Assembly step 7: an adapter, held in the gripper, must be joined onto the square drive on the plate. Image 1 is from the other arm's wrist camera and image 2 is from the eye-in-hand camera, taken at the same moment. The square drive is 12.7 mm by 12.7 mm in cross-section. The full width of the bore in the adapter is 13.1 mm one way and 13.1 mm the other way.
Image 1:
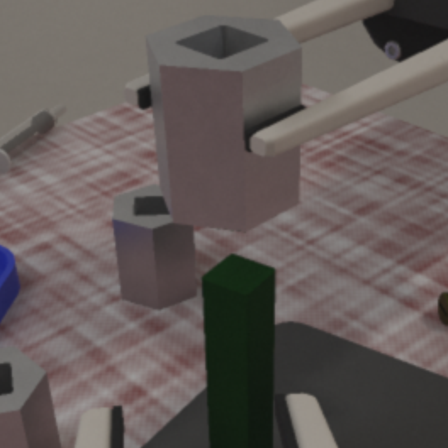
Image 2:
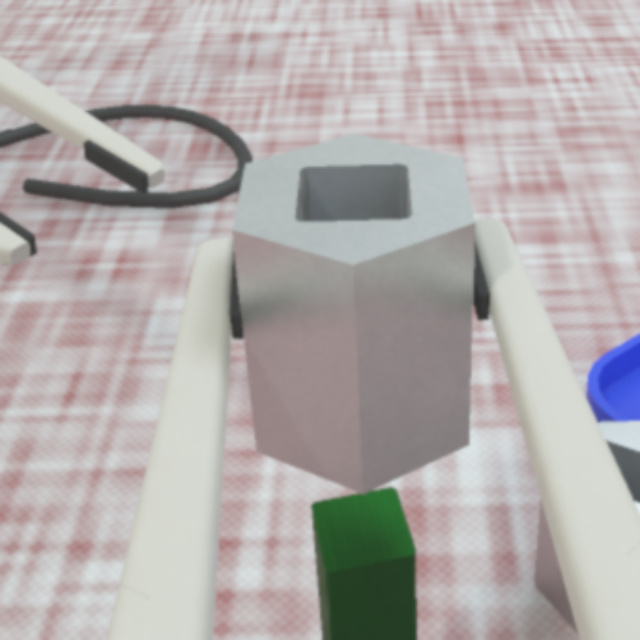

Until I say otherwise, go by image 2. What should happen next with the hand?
Roll the adapter 12.0 degrees anticlockwise, as seen from its top. Shift the adapter 0.8 mm to the left and 2.0 mm toward the viewer. Then slide it straight on.
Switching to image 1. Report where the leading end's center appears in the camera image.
(228, 196)
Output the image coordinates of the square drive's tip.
(238, 273)
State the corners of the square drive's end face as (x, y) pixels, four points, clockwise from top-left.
(199, 278), (231, 252), (277, 268), (246, 295)
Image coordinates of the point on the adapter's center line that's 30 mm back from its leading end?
(222, 56)
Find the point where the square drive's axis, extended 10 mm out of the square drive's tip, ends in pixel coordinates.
(238, 235)
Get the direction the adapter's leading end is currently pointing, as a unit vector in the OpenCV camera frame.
[0.04, 0.76, 0.65]
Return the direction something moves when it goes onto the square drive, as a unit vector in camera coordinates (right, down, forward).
[0.02, 0.77, 0.64]
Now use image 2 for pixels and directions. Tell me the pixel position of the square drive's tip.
(362, 527)
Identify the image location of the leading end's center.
(362, 408)
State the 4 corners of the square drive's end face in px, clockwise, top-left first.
(309, 502), (395, 485), (417, 554), (325, 573)
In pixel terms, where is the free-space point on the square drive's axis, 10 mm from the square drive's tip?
(359, 475)
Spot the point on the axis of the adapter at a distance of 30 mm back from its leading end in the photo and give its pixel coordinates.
(354, 212)
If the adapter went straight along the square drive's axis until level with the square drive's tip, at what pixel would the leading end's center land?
(367, 515)
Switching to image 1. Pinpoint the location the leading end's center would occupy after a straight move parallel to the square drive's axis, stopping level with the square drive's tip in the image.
(230, 275)
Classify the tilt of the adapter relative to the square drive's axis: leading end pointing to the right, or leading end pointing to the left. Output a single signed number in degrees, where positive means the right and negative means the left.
0.9
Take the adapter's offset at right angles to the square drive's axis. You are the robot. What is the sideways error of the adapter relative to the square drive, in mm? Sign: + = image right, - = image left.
-2.0 mm
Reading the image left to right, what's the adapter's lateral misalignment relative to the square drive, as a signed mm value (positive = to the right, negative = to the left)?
-2.0 mm
